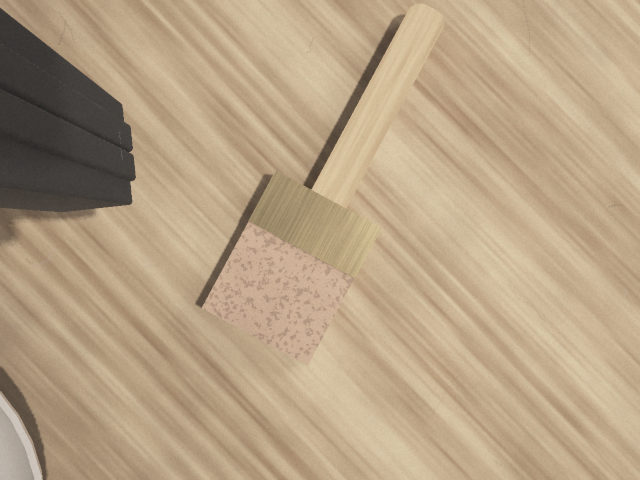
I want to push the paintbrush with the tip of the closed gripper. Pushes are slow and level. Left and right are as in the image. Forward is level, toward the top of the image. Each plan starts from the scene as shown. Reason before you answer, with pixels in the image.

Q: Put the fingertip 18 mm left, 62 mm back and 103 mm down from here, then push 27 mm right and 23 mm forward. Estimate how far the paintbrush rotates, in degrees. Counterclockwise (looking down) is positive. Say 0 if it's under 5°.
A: Center of mass: (323, 209)
Path: (172, 337) to (231, 287)
The line of the push goes through the center of mass.
That leaves almost no lever to turn it.
Answer: 0

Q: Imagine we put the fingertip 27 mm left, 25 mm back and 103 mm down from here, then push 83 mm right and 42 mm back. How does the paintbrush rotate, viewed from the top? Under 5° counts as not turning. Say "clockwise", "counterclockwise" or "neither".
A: Center of mass: (323, 209)
Path: (155, 258) to (333, 348)
Looking along the push, its line passes 56 mm right of the center of mass.
Pushing on the right turns it counterclockwise.
Answer: counterclockwise

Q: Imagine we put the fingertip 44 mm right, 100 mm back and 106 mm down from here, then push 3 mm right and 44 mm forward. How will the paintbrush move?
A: Center of mass: (323, 209)
Path: (306, 418) to (313, 323)
Looking along the push, its line passes 1 mm left of the center of mass.
That leaves almost no lever to turn it.
Answer: It slides along with almost no turn.

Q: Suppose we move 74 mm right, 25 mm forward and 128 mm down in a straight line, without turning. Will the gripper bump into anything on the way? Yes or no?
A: Path of the gripper's tip: (90, 157) to (364, 163)
Height above the table: 110 mm to -17 mm
After 115 mm, a finger hits the paintbrush at (355, 172).
Answer: Yes
